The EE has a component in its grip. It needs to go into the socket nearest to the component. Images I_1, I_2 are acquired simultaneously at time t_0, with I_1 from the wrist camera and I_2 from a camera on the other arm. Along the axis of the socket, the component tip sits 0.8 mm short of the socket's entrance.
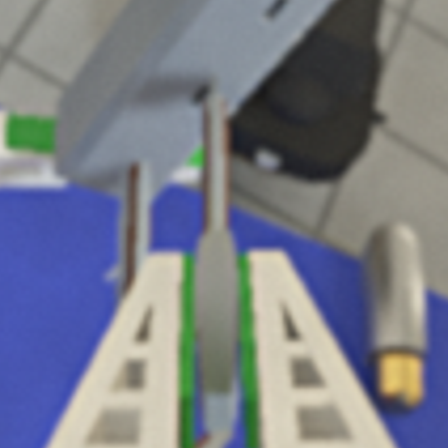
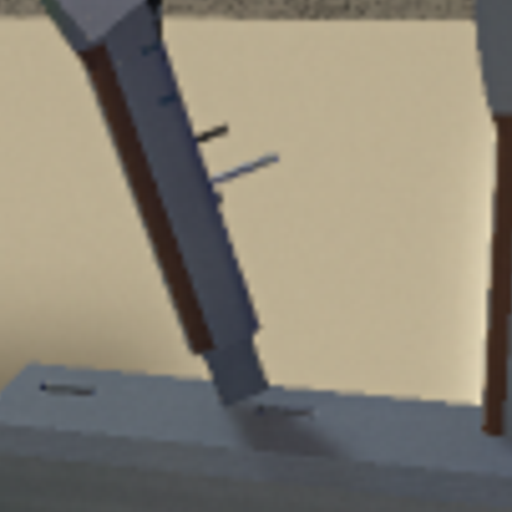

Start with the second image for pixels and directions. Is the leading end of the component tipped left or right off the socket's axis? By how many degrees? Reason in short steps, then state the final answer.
Leading end at [245, 396]
30 mm back along its center line: [129, 71]
If it were straight, that would be at [233, 49]
The difference has a component of 104.1 px left
At about 12.8 px/mm, that's 104.1 / 12.8 = 8.1 mm
Its rear end leans asin(8.1 / 30) = 16° that way, so its leading end points right
=> 16° right
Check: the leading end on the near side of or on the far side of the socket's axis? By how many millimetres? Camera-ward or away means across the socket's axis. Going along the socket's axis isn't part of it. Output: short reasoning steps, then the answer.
The second image: leading end at [245, 396], socket at [285, 410]
The first image: leading end at [215, 87], socket at [199, 97]
Let g be the gap along the axis, d the offset away from the second image's camera, and s the offset to the right in the second image
s ≈ -3.5 mm
In the second image it looks 1.3 mm out along the axis: 0.9 g + 0.43 d + 0.01 s = 1.3
In the first image it looks 2.1 mm across the axis (right is positive): 0.98 d - 0.2 s = 2.1
Solving: g = 0.8 mm, d = 1.4 mm
=> 1.4 mm to the far side
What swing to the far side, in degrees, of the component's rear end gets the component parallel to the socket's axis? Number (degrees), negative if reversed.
3
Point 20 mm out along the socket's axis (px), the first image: [198, 222]
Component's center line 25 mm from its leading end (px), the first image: [216, 211]
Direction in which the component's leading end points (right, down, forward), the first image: [0.00, -0.70, 0.71]
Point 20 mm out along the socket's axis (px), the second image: [281, 187]
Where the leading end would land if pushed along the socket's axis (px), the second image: [245, 404]
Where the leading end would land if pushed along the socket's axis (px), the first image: [215, 83]
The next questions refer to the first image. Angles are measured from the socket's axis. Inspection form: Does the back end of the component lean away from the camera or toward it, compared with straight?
The back end leans 16° toward the camera.
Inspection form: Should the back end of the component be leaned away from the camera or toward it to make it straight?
The back end should be leaned 16° away from the camera.
